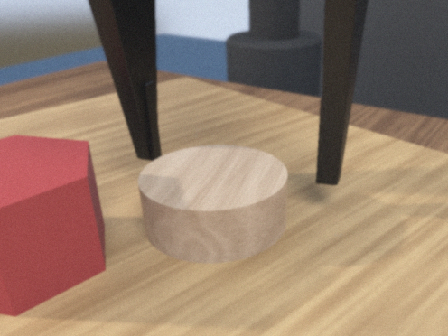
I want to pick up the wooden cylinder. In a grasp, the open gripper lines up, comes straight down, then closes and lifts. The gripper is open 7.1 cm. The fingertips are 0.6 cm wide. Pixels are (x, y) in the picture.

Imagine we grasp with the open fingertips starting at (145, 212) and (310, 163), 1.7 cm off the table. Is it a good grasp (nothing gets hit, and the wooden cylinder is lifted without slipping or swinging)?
Yes.
